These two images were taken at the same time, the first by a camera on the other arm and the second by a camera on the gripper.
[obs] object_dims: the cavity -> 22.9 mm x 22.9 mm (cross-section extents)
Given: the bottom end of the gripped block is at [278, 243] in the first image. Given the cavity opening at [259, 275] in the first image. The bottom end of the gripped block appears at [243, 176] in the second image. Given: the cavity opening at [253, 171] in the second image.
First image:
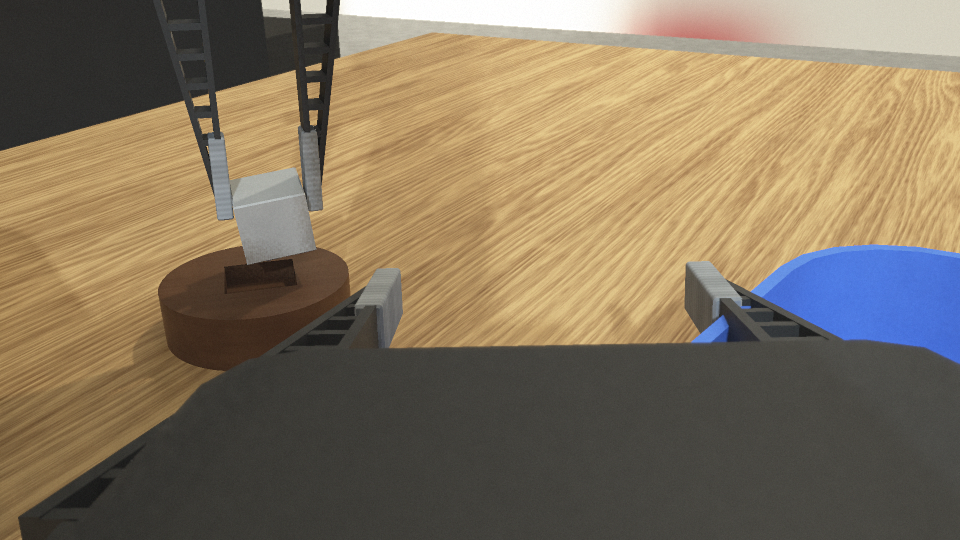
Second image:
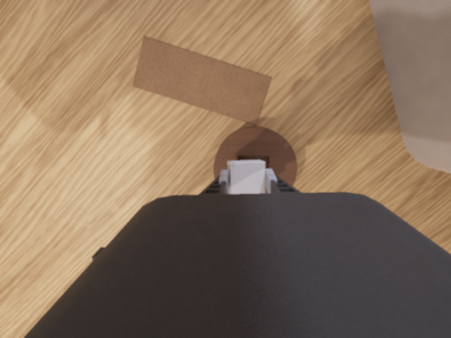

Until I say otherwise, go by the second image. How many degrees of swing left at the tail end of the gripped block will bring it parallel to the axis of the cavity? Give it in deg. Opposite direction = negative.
+5

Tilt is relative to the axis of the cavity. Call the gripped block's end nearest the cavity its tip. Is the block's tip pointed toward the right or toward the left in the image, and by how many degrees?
Toward the left, 5°

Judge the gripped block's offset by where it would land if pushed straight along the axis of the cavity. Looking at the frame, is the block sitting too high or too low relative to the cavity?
Too low

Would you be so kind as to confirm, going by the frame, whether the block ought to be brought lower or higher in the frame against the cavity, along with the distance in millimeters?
Higher, 1 mm

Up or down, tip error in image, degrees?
Down 6°

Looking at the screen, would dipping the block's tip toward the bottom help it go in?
No

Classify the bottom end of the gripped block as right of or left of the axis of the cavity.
left

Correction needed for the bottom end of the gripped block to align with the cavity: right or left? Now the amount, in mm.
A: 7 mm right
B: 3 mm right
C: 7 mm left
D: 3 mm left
A

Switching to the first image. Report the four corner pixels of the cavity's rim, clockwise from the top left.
[224, 266], [292, 258], [297, 285], [224, 294]

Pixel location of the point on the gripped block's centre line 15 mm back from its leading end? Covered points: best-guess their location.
[269, 202]

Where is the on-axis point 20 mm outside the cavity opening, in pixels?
[252, 219]

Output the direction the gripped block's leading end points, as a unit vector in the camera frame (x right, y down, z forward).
[0.08, 0.85, 0.52]

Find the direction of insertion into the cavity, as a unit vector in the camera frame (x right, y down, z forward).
[0.02, 0.91, 0.41]

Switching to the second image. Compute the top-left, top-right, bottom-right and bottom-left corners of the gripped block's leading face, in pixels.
[228, 161], [258, 160], [258, 190], [229, 191]

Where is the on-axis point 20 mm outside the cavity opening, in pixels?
[255, 177]

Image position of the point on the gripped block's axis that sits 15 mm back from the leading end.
[246, 178]

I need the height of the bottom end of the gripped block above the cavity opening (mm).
10 mm

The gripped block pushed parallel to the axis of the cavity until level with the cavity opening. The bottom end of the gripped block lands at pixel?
[243, 172]

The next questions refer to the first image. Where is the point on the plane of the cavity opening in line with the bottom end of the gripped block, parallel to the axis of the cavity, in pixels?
[281, 271]

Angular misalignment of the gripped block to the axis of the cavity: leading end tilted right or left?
right

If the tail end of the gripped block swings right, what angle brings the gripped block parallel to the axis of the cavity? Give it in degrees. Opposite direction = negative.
+5
